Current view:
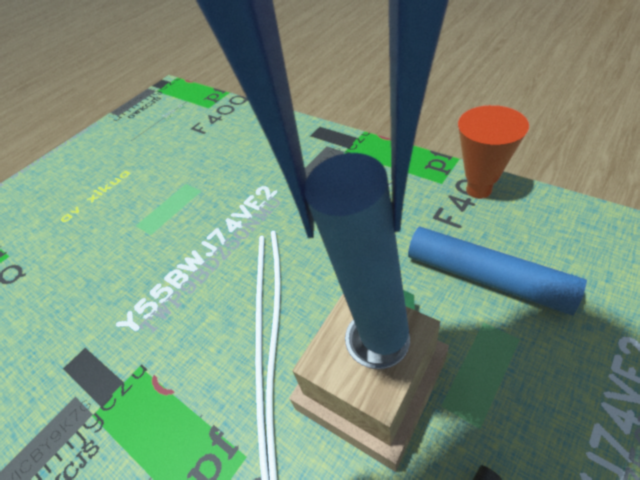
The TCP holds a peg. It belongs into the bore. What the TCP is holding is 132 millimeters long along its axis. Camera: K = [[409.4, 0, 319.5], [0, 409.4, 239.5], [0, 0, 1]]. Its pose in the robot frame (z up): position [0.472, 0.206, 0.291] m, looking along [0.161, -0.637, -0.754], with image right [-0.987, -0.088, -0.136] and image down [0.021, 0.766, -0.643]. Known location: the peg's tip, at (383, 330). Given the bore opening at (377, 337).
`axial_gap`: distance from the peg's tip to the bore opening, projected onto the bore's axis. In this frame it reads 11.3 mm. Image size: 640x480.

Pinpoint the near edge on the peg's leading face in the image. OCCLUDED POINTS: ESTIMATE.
(385, 354)
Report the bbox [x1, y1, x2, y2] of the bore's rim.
[351, 315, 403, 361]
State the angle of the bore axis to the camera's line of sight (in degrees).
27
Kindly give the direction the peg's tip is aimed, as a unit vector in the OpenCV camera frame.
[0.23, 0.57, 0.79]
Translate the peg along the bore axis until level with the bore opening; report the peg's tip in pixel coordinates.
(384, 339)
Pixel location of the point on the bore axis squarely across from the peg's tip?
(376, 328)
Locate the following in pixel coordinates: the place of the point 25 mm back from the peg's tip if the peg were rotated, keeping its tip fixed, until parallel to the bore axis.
(383, 309)
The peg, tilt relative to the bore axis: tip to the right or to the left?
right
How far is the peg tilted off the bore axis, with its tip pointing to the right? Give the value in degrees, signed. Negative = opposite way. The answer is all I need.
+5
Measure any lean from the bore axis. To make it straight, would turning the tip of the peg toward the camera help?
Yes
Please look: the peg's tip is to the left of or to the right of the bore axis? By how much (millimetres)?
4.3 mm right
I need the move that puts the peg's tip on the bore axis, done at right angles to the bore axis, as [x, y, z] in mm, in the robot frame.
[4.4, -1.3, 0.0]
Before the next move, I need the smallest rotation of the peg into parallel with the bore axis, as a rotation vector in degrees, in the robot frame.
[5, -5, 0]
